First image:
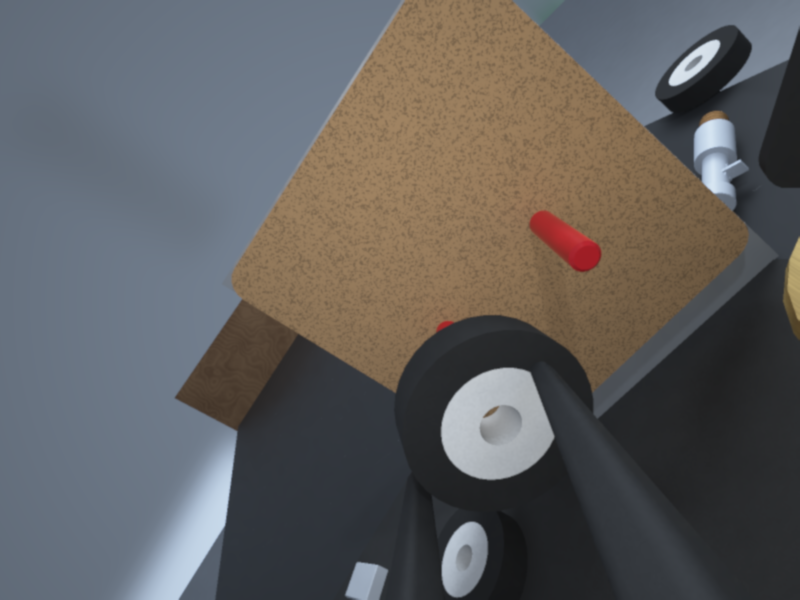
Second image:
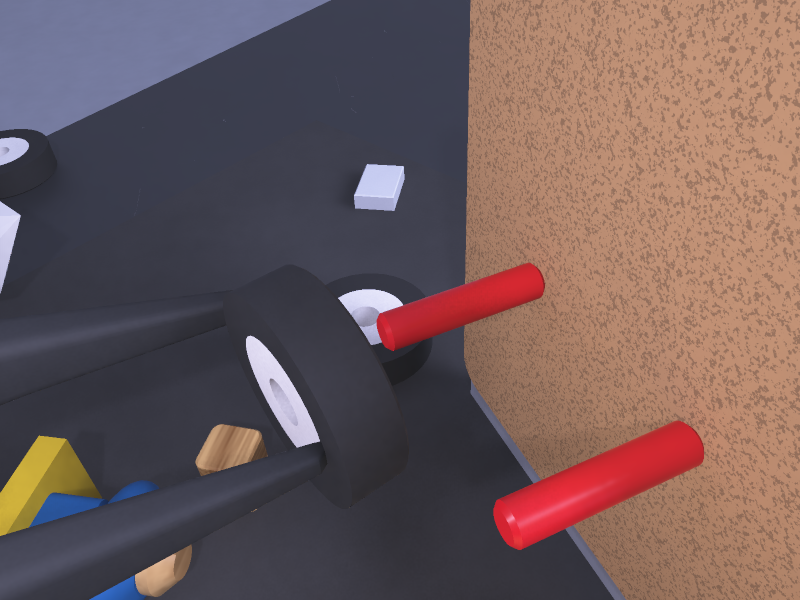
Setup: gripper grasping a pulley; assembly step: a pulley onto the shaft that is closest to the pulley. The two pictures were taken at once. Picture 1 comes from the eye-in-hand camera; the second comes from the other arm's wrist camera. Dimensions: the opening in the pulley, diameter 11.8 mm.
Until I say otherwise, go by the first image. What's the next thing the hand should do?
Tilt the pulley's rear end 10.4 degrees left and 6.5 degrees farther from the camera, pivoting on its leading end. Move the pulley 5 mm left and 4 mm farther from the camera. Then push it straight on.
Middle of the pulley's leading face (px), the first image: (482, 400)
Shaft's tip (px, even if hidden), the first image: (462, 389)
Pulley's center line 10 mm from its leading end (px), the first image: (494, 416)
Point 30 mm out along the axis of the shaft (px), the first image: (479, 455)
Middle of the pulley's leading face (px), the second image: (340, 369)
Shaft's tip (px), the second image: (382, 333)
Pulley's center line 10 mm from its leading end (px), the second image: (302, 391)
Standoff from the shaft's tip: 13 mm
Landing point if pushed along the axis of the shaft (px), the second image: (393, 350)
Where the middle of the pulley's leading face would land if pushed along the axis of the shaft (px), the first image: (474, 376)
